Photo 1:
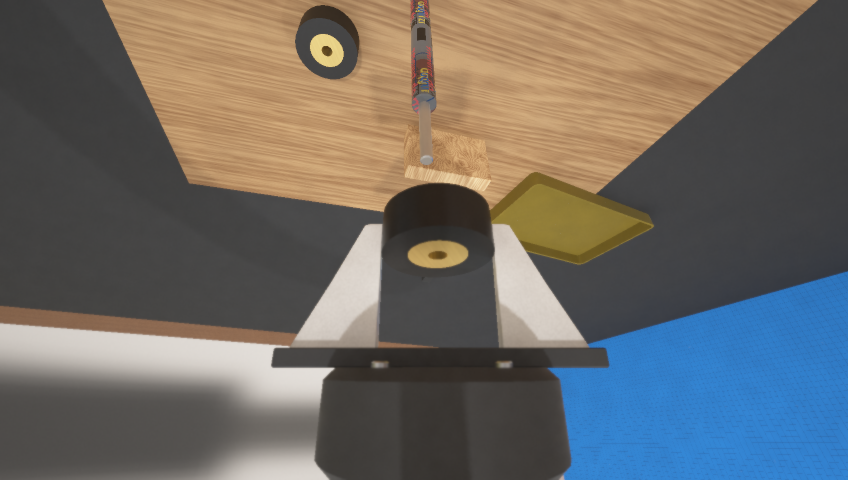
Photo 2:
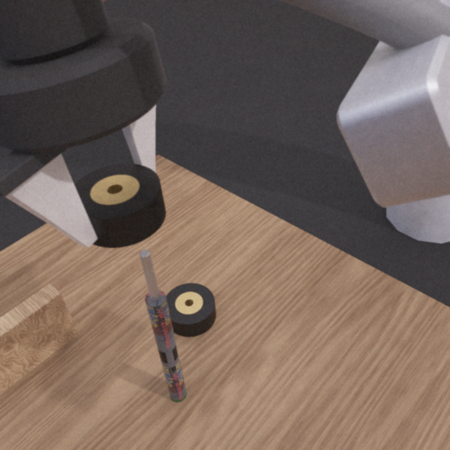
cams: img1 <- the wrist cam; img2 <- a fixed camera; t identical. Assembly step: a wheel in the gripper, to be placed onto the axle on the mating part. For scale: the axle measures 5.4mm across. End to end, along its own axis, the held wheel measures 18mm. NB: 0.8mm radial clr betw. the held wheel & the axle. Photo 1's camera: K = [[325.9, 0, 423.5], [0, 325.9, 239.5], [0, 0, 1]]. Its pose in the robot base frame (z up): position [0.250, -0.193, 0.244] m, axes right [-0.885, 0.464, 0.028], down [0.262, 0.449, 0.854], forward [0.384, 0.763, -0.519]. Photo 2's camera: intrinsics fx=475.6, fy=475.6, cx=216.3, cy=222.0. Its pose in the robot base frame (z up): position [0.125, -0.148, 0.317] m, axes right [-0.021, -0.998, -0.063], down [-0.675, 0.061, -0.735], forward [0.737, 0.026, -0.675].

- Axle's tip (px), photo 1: (426, 161)
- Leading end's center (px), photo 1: (436, 215)
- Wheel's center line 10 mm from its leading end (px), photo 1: (437, 237)
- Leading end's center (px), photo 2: (123, 219)
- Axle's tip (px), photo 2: (144, 252)
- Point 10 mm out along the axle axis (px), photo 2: (141, 238)
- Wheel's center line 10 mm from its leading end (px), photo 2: (118, 202)
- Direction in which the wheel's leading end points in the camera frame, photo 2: [0.09, 0.75, 0.65]
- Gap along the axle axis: 23.6 mm
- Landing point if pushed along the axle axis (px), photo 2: (132, 253)
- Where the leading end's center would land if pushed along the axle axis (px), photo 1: (433, 170)
